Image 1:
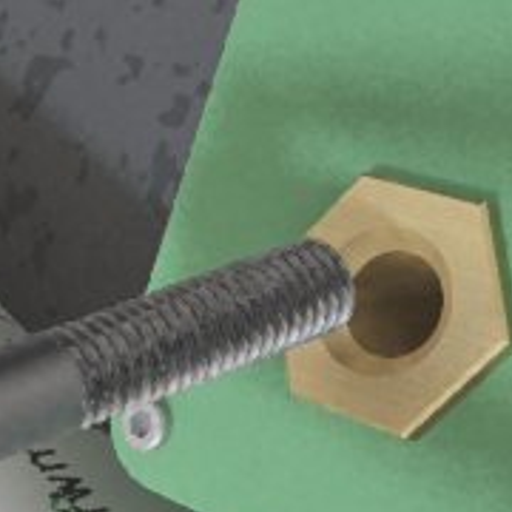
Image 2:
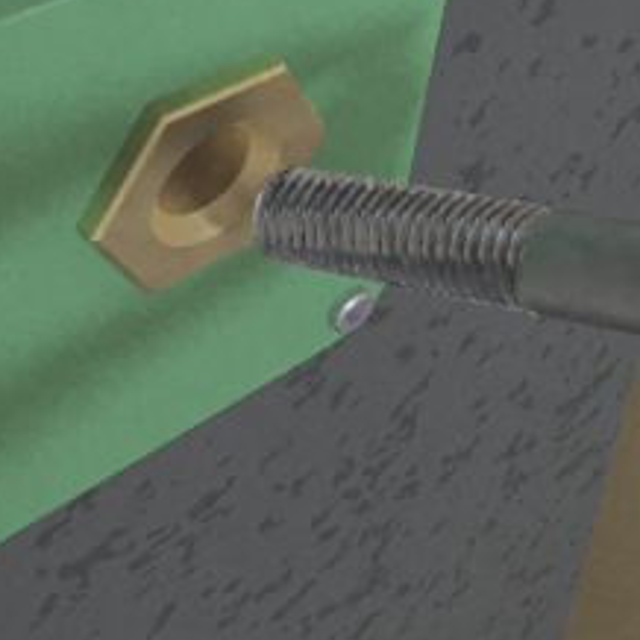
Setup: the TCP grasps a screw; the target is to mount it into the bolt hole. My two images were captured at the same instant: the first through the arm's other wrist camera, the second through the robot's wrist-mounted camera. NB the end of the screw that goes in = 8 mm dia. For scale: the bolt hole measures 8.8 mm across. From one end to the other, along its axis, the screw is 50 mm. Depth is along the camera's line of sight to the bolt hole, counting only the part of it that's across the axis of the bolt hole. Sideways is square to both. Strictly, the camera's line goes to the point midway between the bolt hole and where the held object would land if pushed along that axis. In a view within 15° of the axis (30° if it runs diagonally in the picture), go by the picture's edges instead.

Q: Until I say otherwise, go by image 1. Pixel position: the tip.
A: (321, 283)
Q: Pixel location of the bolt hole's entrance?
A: (381, 301)
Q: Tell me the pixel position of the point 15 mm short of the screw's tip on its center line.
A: (172, 338)
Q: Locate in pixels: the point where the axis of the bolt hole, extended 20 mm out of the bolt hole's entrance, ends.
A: (233, 261)
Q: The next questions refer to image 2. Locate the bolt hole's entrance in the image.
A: (218, 183)
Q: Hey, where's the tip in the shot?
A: (285, 212)
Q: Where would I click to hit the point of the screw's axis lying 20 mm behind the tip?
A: (485, 249)
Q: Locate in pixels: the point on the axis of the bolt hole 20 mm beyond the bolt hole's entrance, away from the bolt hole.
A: (390, 339)
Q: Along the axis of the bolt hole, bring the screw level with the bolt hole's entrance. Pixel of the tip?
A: (241, 172)
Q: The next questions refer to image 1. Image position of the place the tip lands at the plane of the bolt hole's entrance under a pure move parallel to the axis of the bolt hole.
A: (358, 293)
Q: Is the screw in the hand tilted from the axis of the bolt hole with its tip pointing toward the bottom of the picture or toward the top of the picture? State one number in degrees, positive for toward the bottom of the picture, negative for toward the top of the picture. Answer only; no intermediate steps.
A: -27.4
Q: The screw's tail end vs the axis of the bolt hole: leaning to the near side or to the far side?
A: far side
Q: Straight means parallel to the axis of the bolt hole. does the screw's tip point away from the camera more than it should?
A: no
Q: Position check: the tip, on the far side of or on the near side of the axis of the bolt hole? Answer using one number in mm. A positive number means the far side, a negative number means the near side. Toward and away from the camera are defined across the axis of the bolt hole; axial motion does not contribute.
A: 2.2
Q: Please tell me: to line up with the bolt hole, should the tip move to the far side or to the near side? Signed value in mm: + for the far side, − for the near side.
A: -2.2
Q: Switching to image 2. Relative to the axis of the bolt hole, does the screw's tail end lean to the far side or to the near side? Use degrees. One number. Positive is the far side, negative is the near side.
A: -19.3
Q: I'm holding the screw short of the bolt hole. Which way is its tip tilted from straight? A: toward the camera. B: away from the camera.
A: B
